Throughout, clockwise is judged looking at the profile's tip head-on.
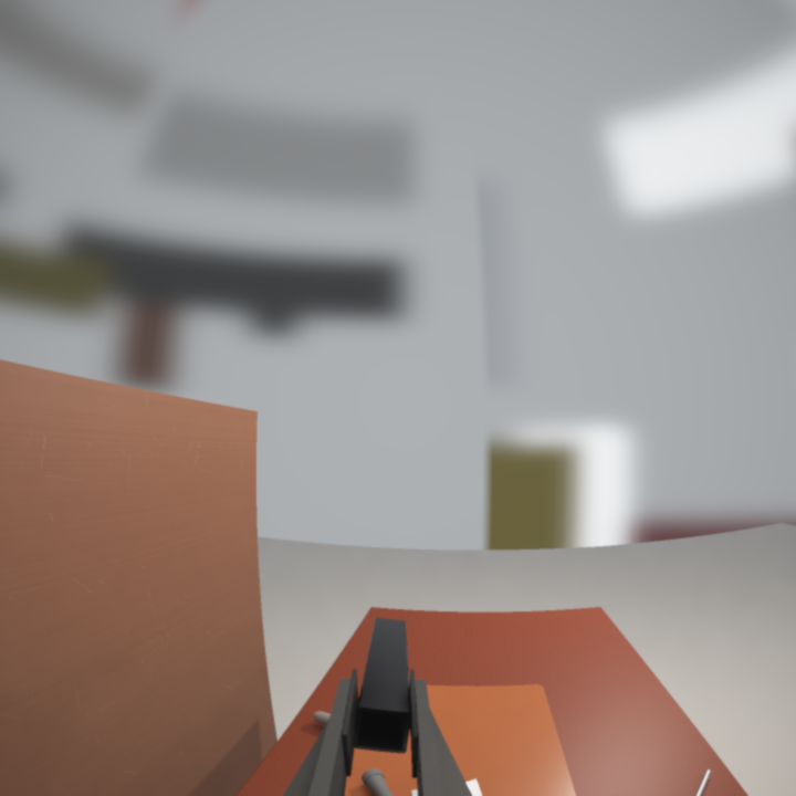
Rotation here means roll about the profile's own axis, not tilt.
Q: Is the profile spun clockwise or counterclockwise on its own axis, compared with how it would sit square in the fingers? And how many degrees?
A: 6.5° counterclockwise
